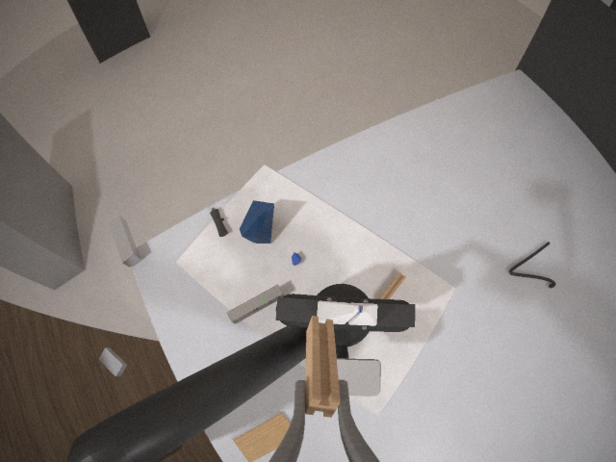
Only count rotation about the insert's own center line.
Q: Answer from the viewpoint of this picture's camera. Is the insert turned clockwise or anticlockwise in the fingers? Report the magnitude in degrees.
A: 15.4 deg clockwise

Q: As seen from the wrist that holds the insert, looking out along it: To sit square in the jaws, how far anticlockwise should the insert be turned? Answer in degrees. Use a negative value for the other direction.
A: +15.4
